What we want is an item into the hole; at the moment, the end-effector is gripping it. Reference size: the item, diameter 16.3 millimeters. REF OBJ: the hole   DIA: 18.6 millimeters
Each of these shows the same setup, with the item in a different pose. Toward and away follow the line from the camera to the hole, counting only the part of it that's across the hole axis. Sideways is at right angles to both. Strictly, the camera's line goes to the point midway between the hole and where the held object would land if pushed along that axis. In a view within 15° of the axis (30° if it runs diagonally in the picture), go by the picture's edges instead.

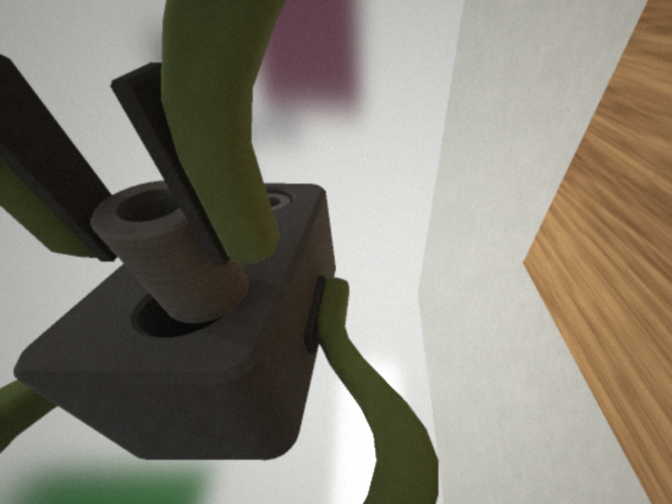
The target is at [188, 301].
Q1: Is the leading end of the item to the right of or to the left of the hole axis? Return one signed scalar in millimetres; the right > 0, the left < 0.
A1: 4

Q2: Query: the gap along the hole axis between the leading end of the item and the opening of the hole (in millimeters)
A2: 1

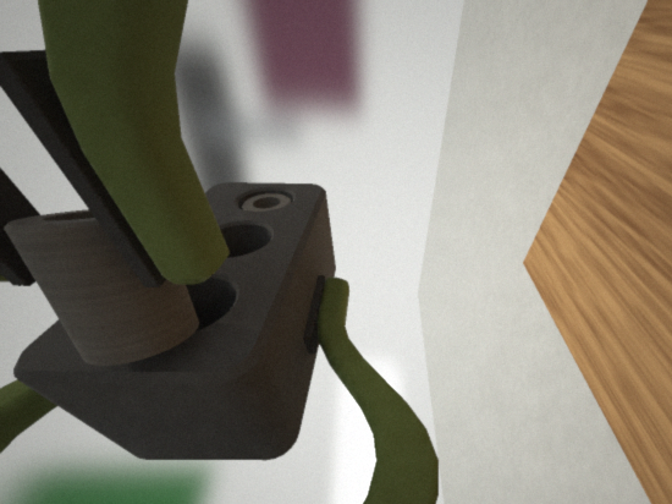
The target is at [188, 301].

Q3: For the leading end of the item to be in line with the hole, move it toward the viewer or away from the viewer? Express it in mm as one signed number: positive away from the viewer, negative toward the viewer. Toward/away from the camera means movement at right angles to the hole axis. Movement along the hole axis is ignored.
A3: 8

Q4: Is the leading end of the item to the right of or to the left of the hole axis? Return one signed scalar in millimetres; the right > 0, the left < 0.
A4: -9

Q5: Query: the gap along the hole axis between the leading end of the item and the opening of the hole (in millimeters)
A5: 2

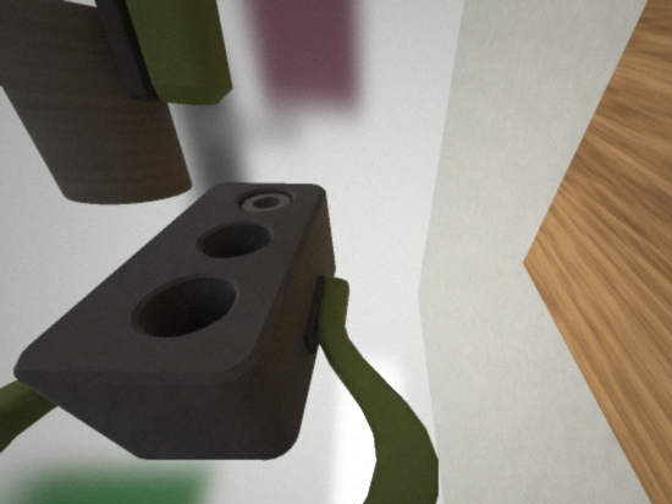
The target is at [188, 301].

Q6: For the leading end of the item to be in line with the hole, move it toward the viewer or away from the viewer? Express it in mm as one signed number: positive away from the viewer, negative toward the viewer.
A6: 0

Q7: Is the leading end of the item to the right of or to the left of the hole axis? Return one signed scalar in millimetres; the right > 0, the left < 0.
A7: 2

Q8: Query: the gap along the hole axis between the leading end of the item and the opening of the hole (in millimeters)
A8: 23

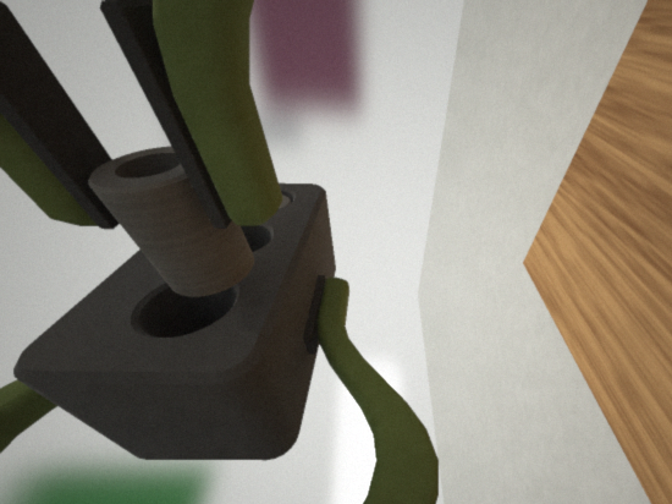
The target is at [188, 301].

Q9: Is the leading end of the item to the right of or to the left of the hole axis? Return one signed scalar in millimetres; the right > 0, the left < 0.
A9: 7

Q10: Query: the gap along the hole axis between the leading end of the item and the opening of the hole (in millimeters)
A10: 6

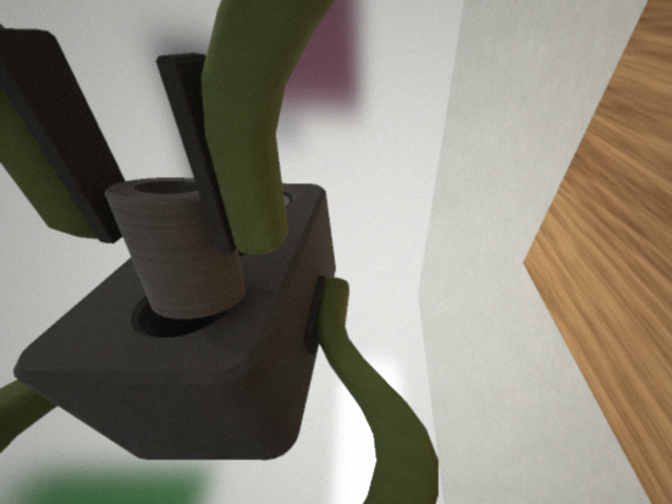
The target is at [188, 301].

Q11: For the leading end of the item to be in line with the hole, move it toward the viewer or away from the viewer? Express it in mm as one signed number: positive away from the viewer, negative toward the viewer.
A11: 4

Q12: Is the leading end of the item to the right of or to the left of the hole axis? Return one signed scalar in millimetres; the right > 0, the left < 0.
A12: 3

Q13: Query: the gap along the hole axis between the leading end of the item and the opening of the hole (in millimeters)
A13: 3
